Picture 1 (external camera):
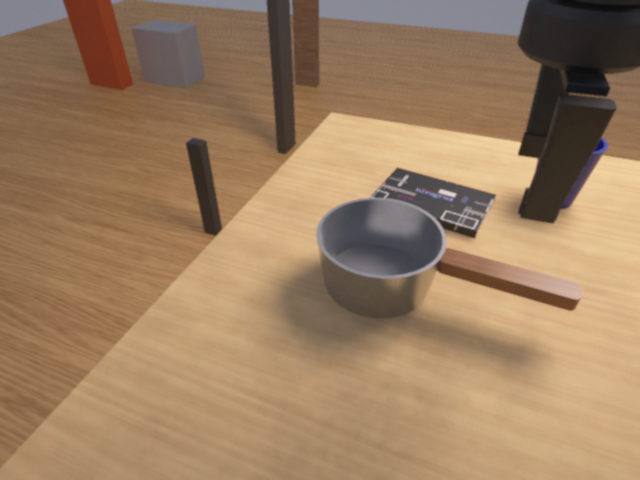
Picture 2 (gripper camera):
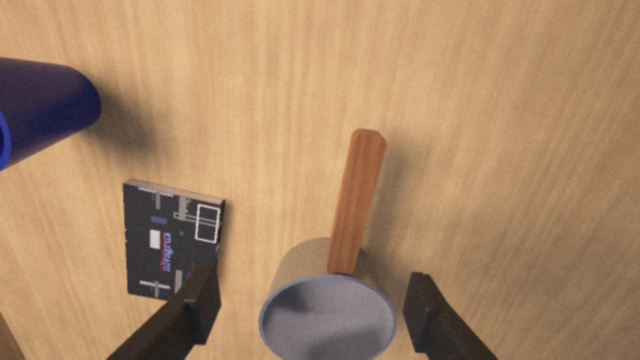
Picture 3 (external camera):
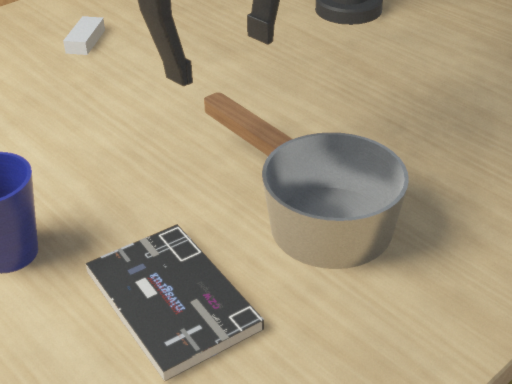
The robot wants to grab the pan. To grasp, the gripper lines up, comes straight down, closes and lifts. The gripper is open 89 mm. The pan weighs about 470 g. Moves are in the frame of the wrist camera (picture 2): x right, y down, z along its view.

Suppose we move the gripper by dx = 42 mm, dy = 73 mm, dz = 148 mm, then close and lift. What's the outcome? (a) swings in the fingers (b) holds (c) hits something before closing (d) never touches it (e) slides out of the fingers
b

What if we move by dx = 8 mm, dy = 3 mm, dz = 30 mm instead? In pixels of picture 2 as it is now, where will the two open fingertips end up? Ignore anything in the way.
(252, 269) and (403, 275)

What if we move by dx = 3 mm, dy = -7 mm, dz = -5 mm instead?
(221, 275) and (416, 282)

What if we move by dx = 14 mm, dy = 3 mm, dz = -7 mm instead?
(244, 298) and (441, 305)

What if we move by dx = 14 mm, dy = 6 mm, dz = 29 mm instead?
(260, 276) and (413, 282)
